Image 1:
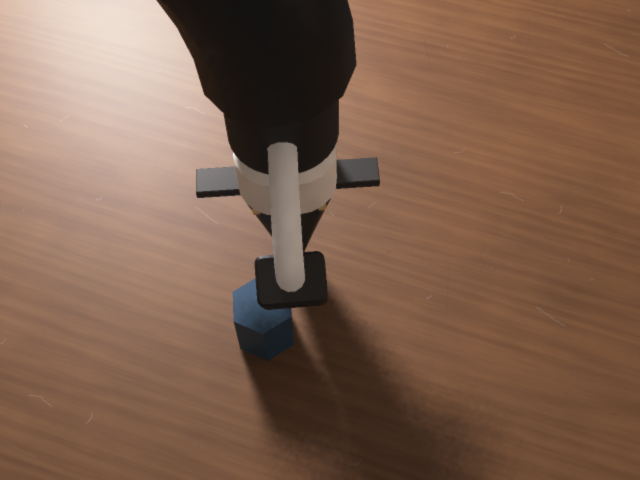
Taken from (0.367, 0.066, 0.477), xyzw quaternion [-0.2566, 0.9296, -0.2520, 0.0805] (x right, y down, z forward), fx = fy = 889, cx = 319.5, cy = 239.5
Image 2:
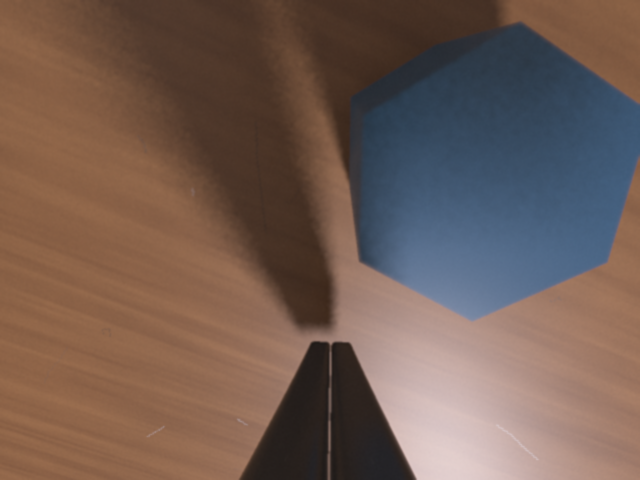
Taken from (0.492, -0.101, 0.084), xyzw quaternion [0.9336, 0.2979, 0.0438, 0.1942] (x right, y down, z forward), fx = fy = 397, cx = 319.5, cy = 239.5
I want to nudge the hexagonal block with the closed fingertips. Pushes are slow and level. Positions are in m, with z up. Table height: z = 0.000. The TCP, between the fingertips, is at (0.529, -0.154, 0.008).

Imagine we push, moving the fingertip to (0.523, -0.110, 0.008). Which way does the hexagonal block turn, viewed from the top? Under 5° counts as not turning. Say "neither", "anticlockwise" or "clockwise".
anticlockwise
